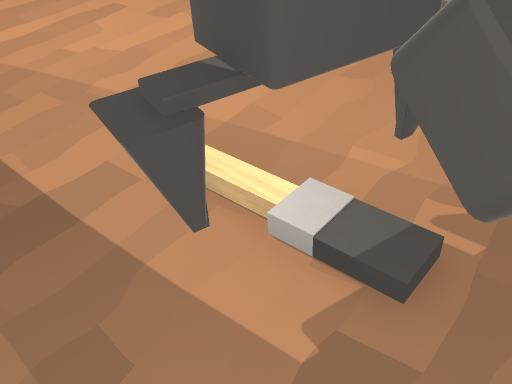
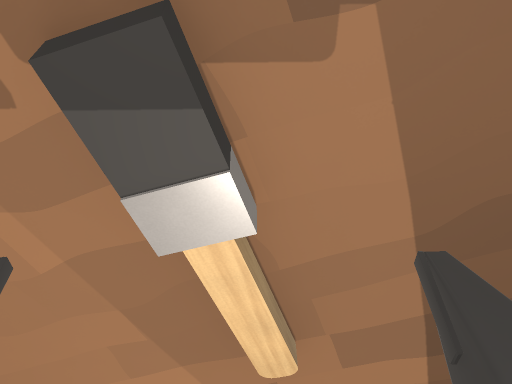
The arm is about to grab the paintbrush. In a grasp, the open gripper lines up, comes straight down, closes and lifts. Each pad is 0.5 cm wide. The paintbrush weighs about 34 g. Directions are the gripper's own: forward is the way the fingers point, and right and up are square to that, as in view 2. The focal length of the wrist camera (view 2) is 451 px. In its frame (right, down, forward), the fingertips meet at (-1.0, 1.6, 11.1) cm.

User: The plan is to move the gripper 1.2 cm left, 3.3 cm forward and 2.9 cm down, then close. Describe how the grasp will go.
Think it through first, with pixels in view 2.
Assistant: Open fingertips: (46, 245) and (335, 241)
Their height above the table: 0.7 cm
Way in: clear.
The fingers overlap it by 0.6 cm from their tips.
Width at the pads: 2.7 cm
Once gripped, the pads press on it about 15° from head-on.
Weight: about 34 g
Center of mass: (207, 230), 0.6 cm horizontally from the middle of where it's gripped
The pads can hold that.
Answer: It's held firmly, and lifts cleanly.

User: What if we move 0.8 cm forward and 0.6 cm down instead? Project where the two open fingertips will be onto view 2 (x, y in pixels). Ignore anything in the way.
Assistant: (31, 253) and (403, 248)

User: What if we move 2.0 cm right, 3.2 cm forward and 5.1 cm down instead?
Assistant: (148, 286) and (414, 282)
